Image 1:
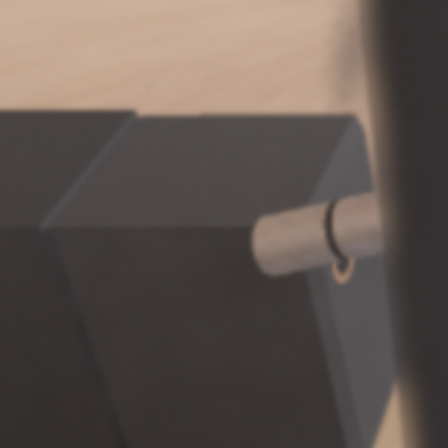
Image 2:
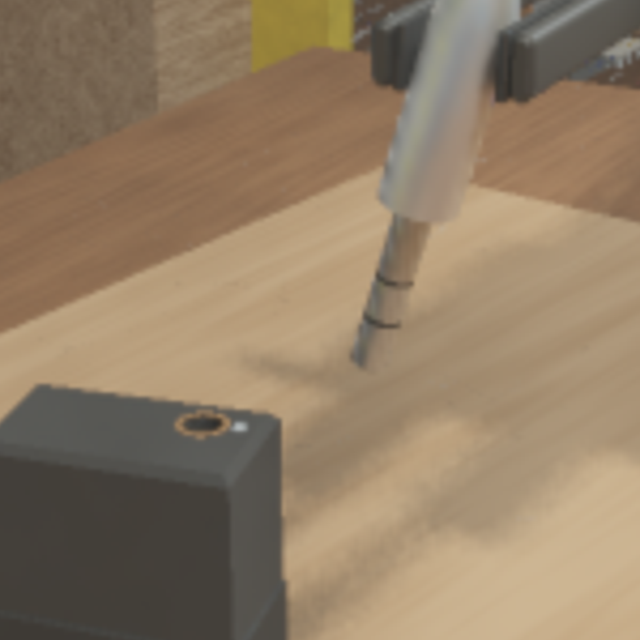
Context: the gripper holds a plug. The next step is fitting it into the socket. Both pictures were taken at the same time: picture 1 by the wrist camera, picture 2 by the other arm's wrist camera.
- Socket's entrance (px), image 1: [343, 249]
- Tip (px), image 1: [262, 247]
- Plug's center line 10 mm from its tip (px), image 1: [348, 228]
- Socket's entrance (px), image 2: [202, 424]
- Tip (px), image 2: [366, 366]
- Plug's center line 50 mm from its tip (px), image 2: [454, 85]
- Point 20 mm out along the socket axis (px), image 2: [198, 310]
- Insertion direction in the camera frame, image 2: [0.09, 0.88, 0.46]
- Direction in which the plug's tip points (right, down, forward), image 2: [-0.14, 0.82, 0.55]
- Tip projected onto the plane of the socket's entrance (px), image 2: [366, 376]
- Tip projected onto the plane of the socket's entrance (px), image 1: [244, 247]
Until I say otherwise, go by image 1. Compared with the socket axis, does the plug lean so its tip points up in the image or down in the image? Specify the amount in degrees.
Down, 11°
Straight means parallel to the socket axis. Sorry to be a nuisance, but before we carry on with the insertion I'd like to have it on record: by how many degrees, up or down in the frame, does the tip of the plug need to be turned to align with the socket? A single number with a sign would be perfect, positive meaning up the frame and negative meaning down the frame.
+11°
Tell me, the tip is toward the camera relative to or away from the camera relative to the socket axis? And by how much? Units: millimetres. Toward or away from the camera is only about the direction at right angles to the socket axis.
Toward, 31 mm
